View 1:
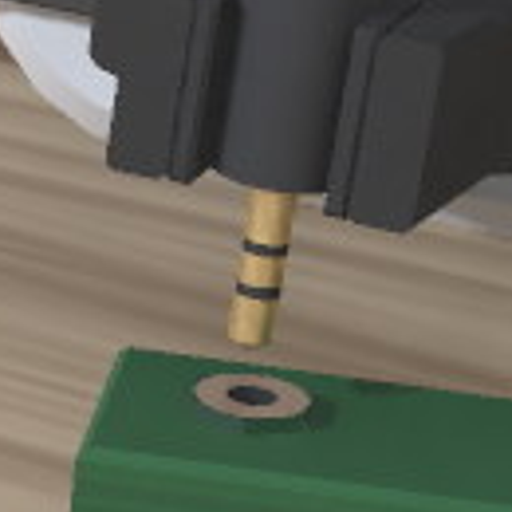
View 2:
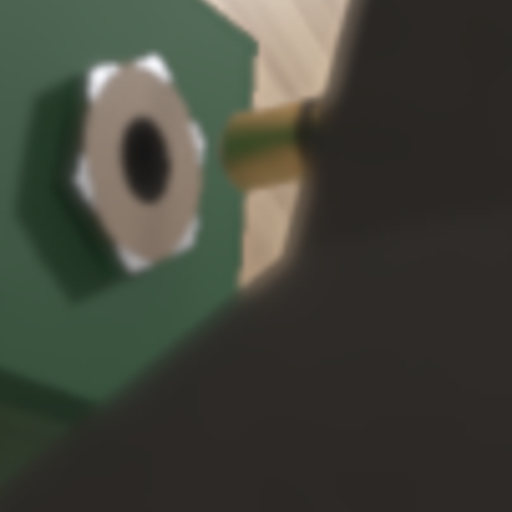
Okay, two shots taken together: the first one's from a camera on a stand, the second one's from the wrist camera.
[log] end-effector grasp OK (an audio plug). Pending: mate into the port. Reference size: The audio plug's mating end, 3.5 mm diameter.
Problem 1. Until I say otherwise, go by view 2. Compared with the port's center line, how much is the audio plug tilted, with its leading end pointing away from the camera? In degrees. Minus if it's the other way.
3
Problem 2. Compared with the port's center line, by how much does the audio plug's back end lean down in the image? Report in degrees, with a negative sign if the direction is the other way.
1
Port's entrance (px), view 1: [252, 396]
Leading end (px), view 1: [248, 343]
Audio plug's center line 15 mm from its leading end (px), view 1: [280, 160]
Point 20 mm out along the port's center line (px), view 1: [281, 155]
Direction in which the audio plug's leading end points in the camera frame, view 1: [-0.09, 0.91, 0.40]
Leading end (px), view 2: [234, 154]
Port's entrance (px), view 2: [145, 159]
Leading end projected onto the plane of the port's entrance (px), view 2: [153, 174]
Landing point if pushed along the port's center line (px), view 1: [242, 392]
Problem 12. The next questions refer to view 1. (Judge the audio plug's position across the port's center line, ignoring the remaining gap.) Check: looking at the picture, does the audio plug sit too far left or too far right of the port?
Too far left
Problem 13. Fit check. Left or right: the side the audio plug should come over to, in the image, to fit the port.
Right
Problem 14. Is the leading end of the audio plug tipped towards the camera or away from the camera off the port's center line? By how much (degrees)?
2° towards
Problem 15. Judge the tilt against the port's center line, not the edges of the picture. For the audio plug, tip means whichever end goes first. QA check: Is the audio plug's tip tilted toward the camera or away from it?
The tip is tilted 2° toward the camera.
